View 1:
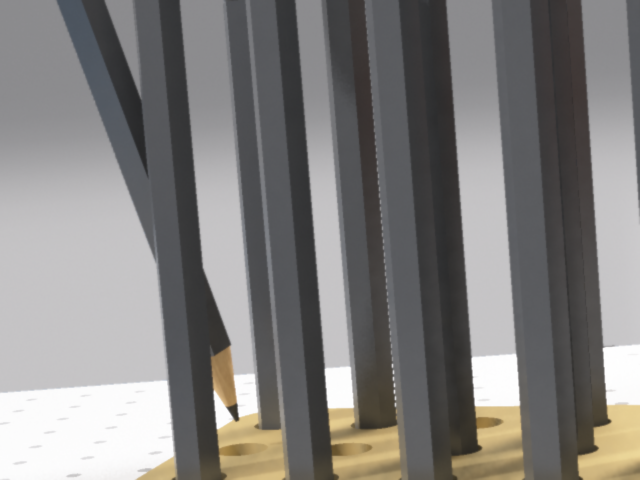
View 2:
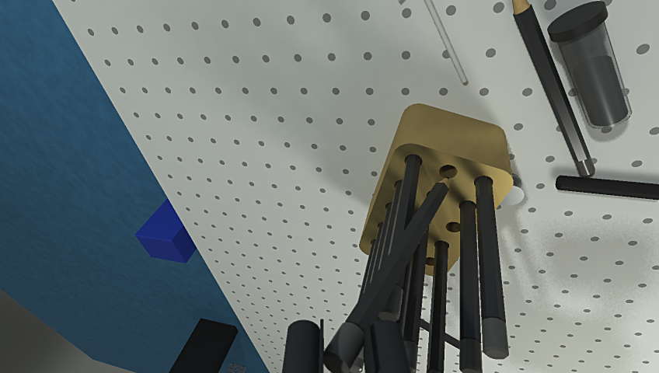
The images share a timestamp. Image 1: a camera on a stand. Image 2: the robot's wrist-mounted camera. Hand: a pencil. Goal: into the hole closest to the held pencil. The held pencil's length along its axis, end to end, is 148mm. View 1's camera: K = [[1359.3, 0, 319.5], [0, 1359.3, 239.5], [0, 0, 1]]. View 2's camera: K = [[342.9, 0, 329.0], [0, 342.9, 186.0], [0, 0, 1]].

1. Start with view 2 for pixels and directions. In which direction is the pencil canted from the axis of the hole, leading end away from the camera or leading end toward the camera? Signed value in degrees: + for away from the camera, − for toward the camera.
14
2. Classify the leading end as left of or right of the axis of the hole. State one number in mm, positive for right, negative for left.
0.0
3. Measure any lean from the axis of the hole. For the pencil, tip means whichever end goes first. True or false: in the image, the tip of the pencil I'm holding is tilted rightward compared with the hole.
True
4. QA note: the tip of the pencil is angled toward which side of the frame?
Right
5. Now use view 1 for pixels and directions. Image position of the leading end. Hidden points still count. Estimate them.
(237, 420)
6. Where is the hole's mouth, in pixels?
(241, 449)
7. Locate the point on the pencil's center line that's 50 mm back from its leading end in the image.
(157, 208)
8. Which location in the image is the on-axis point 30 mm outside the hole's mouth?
(229, 311)
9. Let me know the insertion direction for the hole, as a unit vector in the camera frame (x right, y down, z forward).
[0.08, 0.99, 0.08]
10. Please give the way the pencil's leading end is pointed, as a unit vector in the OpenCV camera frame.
[0.31, 0.90, 0.30]
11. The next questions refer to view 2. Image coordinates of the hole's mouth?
(448, 171)
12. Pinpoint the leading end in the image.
(447, 177)
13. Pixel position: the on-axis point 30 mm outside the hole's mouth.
(446, 203)
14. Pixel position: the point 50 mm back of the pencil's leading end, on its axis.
(424, 215)
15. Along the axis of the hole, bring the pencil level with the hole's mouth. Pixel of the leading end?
(448, 171)
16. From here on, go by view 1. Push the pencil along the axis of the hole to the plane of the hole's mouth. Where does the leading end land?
(239, 449)
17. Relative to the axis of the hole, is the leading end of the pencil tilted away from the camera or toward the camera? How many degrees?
away, 12°
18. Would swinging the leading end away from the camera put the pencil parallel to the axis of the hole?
no
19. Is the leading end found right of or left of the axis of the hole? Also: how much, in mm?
left, 0.4 mm
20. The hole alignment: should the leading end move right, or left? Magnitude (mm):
right, 0.4 mm
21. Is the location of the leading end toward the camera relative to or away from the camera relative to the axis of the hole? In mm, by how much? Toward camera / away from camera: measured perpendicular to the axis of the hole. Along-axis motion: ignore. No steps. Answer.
away, 0.1 mm
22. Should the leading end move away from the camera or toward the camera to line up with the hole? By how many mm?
toward, 0.1 mm
